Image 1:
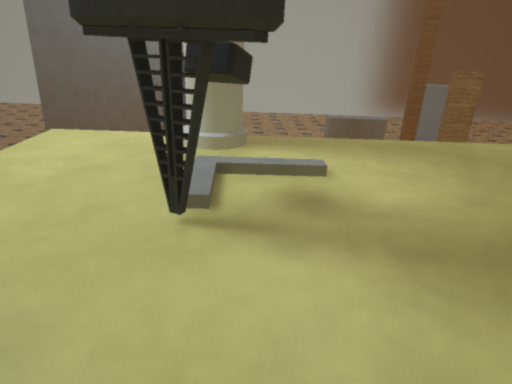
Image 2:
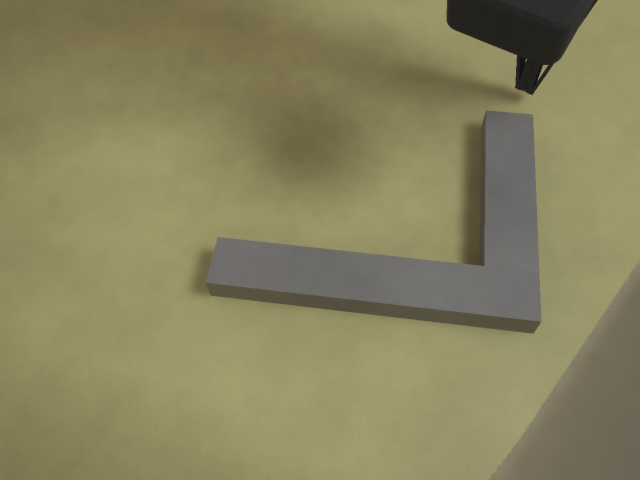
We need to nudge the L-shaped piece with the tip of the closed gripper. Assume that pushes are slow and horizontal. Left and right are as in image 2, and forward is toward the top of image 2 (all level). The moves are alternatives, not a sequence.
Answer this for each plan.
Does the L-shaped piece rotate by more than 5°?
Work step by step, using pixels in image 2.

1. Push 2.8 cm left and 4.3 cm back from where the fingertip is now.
Center of mass: (427, 246)
Path: (526, 87) to (482, 153)
Looking along the push, its line passes 0.2 cm right of the center of mass.
That leaves almost no lever to turn it.
Answer: No.

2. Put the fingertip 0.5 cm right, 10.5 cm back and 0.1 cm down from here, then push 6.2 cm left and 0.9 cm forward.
Center of mass: (427, 246)
Path: (576, 265) to (431, 249)
Looking along the push, its line passes 0.1 cm left of the center of mass.
That leaves almost no lever to turn it.
Answer: No.
